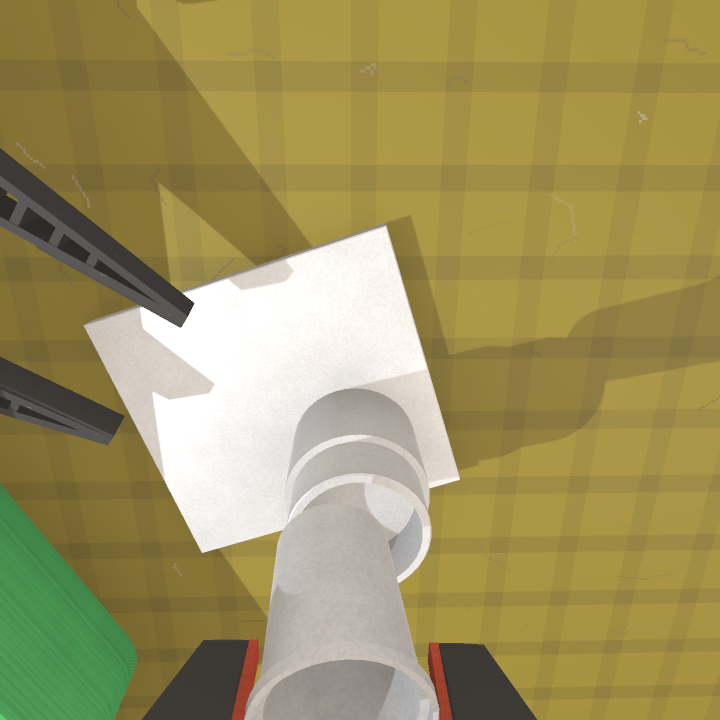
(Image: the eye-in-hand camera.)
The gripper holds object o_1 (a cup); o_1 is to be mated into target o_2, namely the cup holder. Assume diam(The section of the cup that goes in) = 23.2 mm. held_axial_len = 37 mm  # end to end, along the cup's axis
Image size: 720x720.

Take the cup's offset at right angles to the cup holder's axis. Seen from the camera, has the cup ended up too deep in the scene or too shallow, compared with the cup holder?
Too shallow
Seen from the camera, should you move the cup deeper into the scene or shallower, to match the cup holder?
Deeper
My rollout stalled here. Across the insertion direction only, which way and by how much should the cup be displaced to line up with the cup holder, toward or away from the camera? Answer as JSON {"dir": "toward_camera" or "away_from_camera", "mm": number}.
{"dir": "away_from_camera", "mm": 9.8}
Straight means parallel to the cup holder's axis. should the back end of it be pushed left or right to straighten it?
left
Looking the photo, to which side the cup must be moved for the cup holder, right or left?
Right
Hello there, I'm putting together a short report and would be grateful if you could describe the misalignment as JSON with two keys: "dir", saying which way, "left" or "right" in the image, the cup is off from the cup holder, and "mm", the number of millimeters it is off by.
{"dir": "left", "mm": 5.9}
